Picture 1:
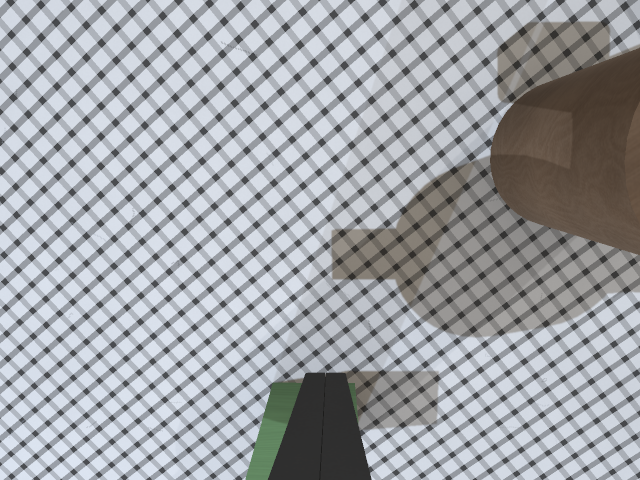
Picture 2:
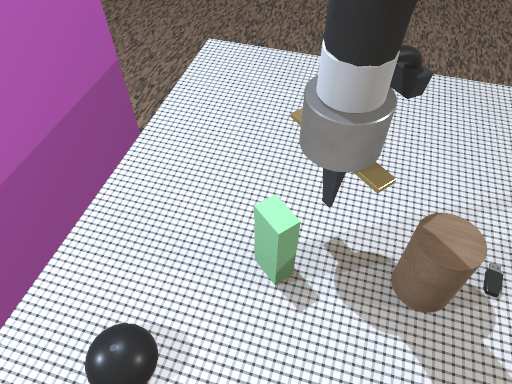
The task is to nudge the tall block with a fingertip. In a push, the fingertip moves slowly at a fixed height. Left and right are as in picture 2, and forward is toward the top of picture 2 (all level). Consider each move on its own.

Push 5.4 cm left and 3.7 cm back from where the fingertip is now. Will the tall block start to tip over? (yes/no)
yes

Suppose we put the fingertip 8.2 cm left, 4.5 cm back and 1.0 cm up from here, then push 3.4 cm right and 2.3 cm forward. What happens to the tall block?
It starts to tip over.

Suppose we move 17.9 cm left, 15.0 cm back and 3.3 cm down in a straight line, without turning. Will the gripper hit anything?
Yes.

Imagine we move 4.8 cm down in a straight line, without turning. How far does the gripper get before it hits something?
All the way
